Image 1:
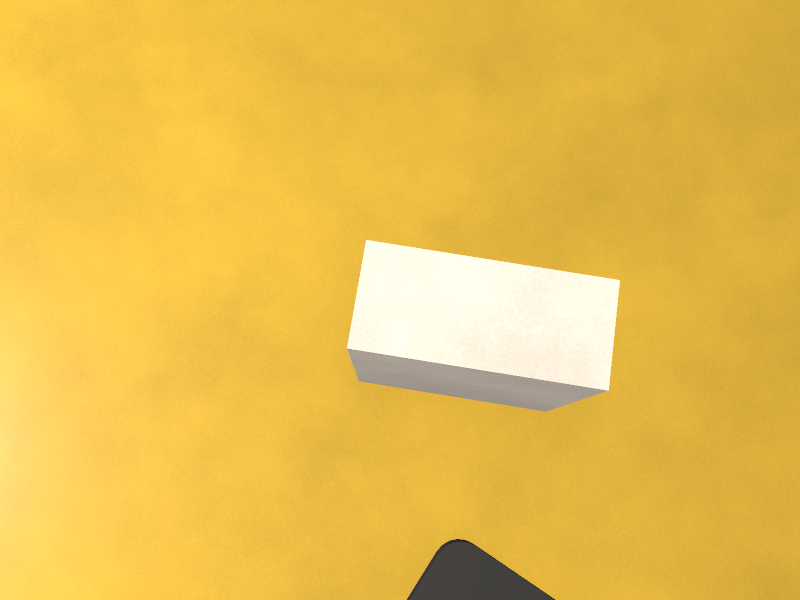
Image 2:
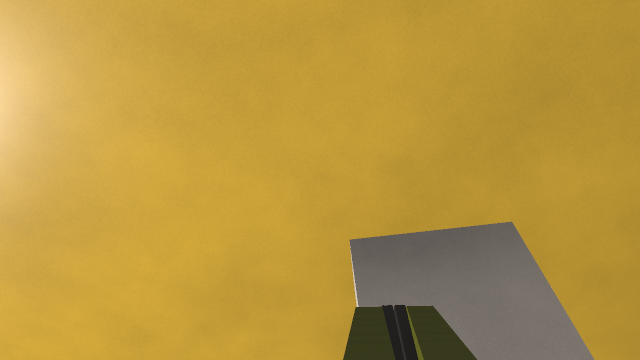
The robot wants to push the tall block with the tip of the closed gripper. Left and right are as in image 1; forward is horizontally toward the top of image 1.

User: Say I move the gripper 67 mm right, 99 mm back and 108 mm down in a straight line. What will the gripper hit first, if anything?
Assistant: The tall block
